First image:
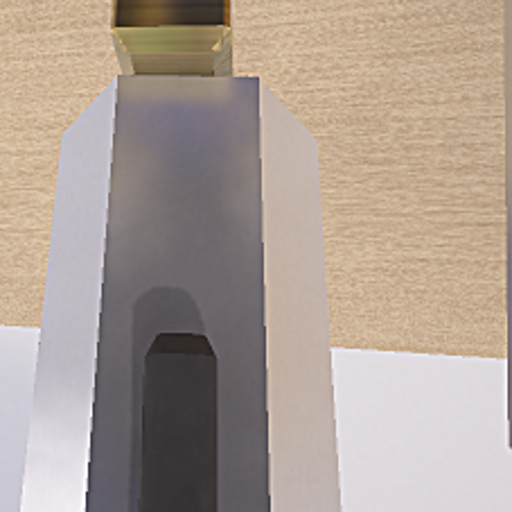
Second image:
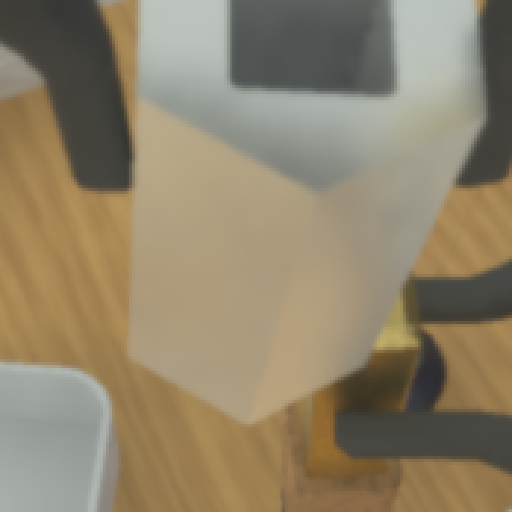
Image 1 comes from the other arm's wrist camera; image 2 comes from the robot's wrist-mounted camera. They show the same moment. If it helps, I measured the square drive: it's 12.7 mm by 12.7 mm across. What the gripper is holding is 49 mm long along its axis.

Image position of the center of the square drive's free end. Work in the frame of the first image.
(173, 71)
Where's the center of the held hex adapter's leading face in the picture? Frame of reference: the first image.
(188, 135)
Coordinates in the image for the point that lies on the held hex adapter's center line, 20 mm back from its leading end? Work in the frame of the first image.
(184, 296)
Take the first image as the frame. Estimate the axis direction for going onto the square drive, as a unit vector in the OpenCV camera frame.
[0.04, -0.89, 0.46]
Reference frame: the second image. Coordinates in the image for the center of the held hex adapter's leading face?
(246, 300)
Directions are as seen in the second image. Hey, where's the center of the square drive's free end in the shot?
(363, 293)
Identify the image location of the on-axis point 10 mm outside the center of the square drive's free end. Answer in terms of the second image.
(369, 253)
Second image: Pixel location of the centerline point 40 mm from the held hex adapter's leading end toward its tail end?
(294, 94)
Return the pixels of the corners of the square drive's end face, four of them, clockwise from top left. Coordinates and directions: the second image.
(314, 256), (403, 250), (413, 331), (322, 337)
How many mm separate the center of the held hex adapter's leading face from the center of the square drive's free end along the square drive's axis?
1.8 mm
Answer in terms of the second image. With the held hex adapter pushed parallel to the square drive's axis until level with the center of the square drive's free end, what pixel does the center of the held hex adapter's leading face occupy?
(247, 307)
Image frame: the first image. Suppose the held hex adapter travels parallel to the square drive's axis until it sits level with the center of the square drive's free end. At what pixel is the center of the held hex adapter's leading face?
(188, 121)
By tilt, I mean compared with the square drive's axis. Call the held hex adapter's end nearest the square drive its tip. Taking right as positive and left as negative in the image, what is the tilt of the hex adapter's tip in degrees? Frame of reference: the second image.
-7°
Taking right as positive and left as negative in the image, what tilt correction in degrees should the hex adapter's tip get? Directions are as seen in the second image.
7°
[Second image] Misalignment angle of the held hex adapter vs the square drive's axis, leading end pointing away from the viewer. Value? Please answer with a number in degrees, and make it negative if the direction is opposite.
-1
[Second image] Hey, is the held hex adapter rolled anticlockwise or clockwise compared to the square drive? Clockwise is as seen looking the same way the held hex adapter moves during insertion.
Clockwise
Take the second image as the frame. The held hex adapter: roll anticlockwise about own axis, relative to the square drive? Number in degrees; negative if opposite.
-3
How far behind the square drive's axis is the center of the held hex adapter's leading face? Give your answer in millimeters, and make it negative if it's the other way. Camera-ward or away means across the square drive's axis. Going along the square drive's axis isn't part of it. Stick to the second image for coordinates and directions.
-2.4
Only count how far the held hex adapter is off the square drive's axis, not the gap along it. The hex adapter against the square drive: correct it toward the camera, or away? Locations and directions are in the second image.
away
